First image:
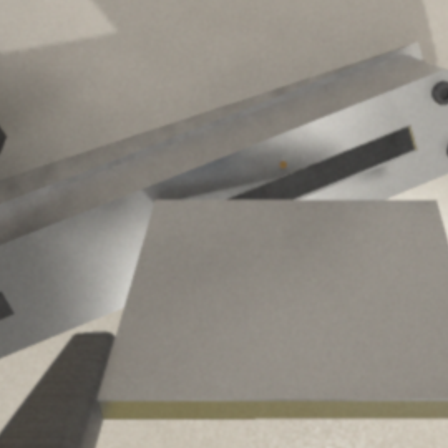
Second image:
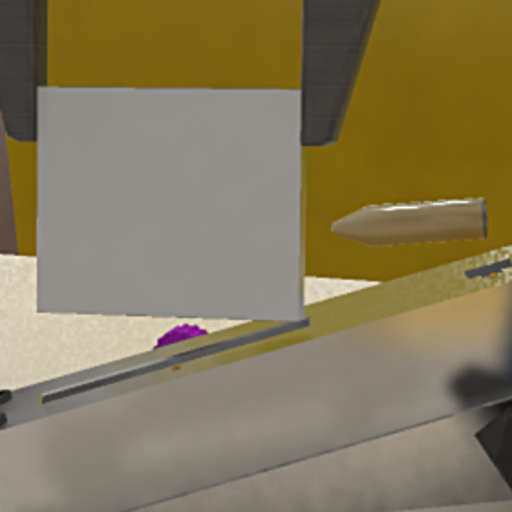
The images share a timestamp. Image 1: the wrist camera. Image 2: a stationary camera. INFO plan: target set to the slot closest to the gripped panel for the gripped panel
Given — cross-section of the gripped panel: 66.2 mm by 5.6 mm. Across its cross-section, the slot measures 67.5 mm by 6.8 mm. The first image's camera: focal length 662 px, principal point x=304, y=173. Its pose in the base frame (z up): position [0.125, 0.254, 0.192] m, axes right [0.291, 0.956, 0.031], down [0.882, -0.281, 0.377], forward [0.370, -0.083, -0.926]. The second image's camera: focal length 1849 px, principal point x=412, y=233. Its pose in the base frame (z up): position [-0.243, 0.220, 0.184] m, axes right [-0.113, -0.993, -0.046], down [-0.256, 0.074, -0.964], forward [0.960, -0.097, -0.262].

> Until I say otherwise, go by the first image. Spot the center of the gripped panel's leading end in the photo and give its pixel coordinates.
x=296, y=208

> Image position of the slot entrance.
x=291, y=187

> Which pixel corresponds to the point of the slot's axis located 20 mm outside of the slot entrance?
x=310, y=216

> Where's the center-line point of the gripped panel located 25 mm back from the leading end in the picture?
x=296, y=283

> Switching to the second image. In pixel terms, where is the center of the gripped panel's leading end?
x=169, y=316

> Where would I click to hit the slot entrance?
x=175, y=359

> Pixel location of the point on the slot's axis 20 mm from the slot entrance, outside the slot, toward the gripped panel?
x=152, y=284

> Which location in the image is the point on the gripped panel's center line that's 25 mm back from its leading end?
x=170, y=213

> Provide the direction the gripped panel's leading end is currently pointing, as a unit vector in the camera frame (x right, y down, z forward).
[-0.02, 1.00, 0.05]

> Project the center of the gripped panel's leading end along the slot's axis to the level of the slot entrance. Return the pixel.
x=181, y=356

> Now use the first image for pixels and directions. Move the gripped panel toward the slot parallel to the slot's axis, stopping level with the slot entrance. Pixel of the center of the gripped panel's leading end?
x=287, y=193

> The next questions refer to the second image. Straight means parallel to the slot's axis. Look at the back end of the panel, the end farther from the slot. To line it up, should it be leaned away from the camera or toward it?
Toward it

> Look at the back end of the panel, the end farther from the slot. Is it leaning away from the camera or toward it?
Away

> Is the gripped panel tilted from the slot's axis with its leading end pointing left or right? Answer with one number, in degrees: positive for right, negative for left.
-17.8

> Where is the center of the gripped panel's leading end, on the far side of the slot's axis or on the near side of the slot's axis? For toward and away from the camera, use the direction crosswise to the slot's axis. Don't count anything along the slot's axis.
Far side

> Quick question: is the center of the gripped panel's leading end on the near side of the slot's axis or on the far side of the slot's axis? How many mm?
0.8 mm to the far side

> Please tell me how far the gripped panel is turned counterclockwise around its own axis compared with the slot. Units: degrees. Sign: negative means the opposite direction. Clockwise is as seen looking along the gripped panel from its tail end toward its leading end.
-17.2

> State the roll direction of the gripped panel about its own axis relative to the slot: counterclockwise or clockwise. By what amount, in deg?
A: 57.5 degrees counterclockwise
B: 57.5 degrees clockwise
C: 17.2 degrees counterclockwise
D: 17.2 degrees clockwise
D

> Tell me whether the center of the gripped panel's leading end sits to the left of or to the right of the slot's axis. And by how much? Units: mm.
1.7 mm right

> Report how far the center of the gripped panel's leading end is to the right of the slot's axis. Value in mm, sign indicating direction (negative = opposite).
1.7
